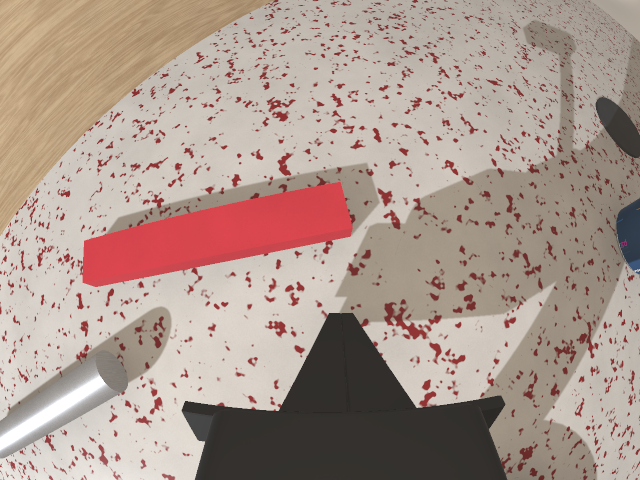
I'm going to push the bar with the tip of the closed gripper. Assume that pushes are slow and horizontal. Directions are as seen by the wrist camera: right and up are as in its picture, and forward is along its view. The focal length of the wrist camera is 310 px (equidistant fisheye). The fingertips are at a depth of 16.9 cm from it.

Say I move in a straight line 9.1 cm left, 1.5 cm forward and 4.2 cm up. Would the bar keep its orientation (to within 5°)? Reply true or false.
true

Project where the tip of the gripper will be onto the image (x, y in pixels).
(193, 244)

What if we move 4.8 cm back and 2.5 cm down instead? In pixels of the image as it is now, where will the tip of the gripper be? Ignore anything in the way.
(346, 402)

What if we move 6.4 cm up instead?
(340, 205)
